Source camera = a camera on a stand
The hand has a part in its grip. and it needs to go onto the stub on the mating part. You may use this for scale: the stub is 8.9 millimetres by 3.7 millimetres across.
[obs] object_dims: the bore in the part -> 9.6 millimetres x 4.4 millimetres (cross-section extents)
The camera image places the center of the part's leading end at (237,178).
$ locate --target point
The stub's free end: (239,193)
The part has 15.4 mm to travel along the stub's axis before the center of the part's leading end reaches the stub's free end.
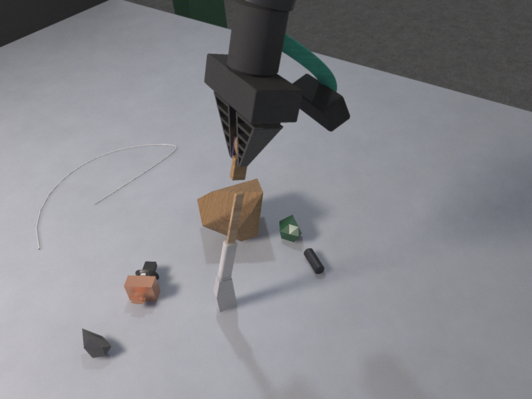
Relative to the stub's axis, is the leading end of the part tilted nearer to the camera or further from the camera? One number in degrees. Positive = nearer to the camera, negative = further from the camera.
6
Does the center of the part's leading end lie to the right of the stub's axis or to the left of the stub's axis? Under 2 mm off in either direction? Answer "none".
Left
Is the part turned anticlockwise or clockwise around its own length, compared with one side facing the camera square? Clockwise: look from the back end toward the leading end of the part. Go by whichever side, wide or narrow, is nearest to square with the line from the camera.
Anticlockwise
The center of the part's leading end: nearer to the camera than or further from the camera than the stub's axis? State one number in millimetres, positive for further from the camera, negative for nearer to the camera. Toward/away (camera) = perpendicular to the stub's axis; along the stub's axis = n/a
1.4
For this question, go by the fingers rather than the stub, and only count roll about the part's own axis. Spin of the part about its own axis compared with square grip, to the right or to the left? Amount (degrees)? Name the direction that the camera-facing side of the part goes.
Unclear from this view: probably between 29° left and 2° right. A closer look or another angle would help.
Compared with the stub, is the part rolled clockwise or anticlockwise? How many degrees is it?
Can't tell exactly from this view: probably between 30° clockwise and 0°. I'd look again from closer, or from another side.
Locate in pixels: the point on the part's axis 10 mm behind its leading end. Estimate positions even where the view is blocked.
(238,168)
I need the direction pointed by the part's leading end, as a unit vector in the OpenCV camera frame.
[-0.16, 0.86, 0.48]
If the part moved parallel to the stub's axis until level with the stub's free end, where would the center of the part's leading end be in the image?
(235,191)
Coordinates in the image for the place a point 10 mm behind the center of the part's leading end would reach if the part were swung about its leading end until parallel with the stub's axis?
(238,169)
